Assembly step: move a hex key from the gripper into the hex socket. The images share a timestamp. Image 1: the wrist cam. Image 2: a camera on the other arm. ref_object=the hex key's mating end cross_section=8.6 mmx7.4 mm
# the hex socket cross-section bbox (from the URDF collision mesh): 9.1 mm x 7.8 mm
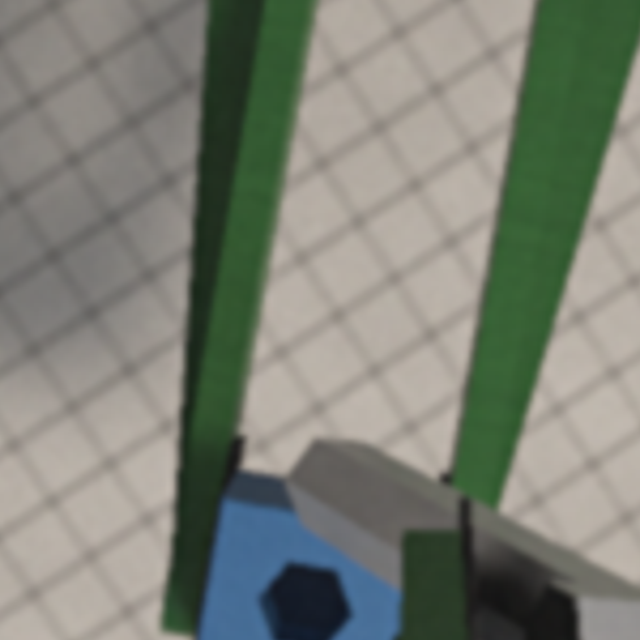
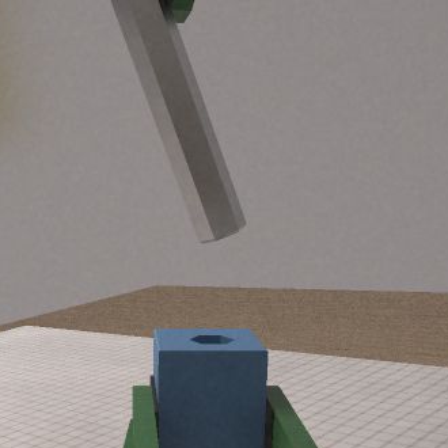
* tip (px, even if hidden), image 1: (330, 482)
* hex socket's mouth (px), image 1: (305, 606)
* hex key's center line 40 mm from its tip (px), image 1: (528, 599)
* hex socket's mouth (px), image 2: (212, 339)
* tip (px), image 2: (223, 235)
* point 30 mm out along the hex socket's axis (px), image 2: (216, 182)
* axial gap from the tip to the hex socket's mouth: 21.5 mm
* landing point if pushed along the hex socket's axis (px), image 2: (219, 358)
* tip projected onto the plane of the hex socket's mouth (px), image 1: (338, 451)

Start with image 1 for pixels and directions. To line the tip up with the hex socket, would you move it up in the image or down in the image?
down

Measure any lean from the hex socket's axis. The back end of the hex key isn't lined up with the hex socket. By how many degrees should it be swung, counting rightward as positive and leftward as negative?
-21°

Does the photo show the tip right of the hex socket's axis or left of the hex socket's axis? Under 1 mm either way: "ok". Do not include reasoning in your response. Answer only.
right

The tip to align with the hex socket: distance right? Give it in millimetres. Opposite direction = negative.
-3.1

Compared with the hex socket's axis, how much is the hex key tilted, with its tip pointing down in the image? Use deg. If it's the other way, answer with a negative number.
-4

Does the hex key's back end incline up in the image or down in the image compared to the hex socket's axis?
down
